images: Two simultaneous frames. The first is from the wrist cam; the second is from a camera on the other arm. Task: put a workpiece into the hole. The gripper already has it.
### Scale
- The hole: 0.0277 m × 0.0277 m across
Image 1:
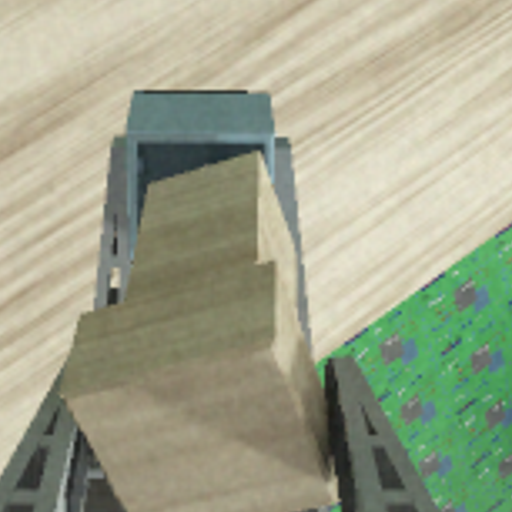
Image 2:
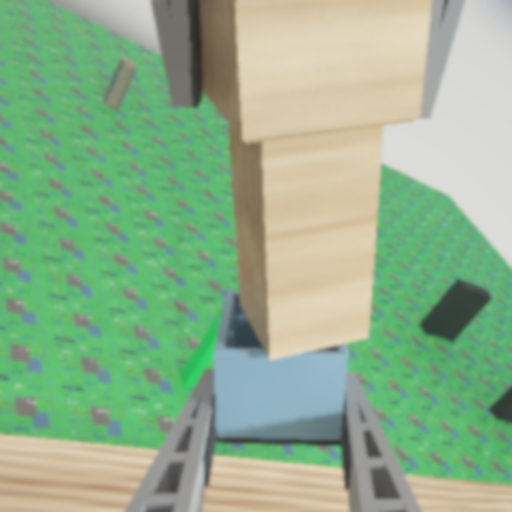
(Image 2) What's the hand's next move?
Swing the workpiece's rear end 3 degrees right and 5 degrees away from the camera, pivoting on its tip. Twist it 20 degrees clockwise, as seen from its rear end. Shift the workpiece 5 mm left and 3 mm away from the camera. Then push it straight in.
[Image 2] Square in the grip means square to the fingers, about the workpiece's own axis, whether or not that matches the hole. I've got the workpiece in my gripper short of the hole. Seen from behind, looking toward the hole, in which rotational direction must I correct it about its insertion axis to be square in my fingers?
Clockwise
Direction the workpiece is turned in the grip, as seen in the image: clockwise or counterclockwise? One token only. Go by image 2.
counterclockwise
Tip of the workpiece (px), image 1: x=223, y=217
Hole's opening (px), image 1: x=200, y=201
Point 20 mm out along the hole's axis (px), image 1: x=199, y=239
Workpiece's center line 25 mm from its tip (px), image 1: x=218, y=276
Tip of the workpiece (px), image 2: x=302, y=320
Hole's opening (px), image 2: x=282, y=320
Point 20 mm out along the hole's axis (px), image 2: x=284, y=250
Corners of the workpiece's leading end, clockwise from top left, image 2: x=240, y=303, x=329, y=286, x=368, y=337, x=270, y=359
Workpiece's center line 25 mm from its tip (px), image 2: x=301, y=233
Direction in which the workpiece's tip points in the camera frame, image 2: [-0.01, 0.79, 0.61]
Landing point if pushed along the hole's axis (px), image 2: x=301, y=326
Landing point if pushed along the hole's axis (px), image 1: x=223, y=213
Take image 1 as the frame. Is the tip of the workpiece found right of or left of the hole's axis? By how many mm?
Right, 5 mm
